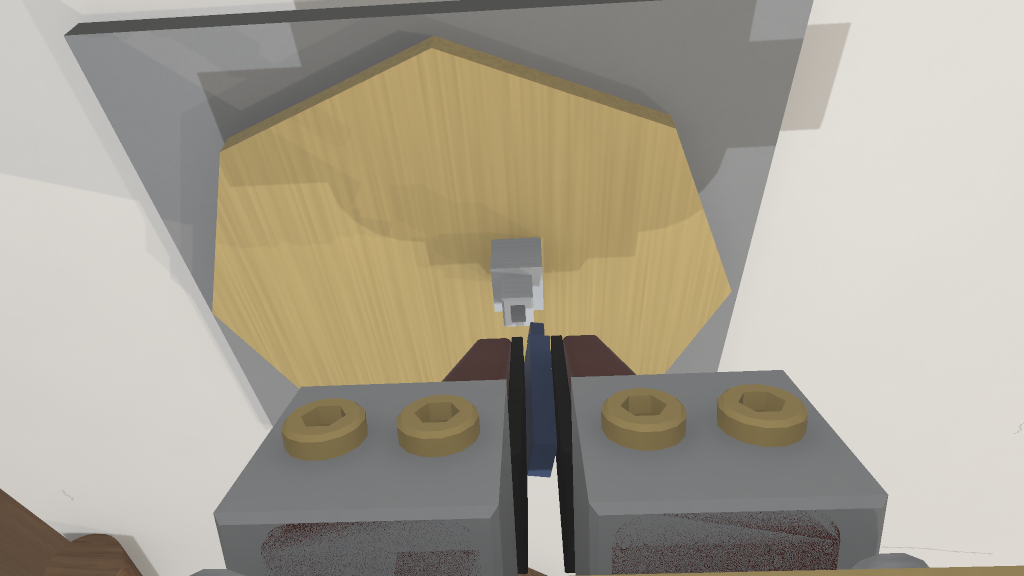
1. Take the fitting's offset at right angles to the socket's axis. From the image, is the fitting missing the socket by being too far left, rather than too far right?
No
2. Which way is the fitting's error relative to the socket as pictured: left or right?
Right
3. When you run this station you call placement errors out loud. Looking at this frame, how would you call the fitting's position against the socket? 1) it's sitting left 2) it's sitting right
2
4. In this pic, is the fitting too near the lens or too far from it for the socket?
Too near
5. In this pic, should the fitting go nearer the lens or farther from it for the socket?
Farther
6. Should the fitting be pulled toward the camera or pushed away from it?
pushed
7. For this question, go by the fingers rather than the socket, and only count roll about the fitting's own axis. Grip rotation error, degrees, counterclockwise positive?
-10°
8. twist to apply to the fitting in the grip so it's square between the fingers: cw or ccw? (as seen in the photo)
ccw
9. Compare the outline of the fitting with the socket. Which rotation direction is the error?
Clockwise
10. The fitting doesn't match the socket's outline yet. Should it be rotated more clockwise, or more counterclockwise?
It should be rotated more counterclockwise.
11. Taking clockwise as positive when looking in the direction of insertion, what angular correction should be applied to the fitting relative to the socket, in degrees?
-10°
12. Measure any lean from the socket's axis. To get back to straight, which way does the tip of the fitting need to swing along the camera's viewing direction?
Toward the camera
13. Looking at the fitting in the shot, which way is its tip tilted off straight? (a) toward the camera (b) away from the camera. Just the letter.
b
